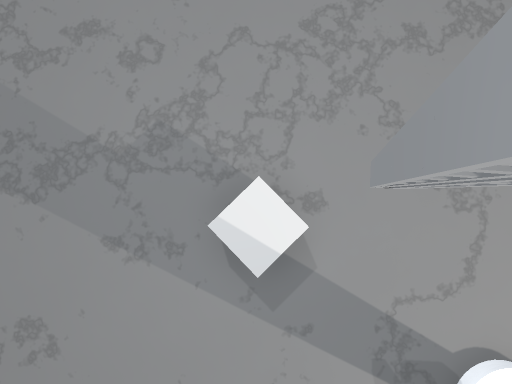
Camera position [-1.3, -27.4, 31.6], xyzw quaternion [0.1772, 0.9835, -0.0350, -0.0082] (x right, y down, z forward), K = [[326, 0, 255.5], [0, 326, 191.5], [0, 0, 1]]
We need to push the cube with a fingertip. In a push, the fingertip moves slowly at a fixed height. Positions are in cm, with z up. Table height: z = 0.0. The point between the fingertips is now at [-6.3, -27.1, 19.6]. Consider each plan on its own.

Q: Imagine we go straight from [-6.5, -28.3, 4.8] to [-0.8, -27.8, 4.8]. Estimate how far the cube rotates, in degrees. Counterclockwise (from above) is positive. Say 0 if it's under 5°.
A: 35

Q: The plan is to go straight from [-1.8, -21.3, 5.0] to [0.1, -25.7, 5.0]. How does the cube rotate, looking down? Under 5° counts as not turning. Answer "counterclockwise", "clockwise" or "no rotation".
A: clockwise

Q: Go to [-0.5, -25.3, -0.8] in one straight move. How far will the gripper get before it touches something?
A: About 14.5 cm
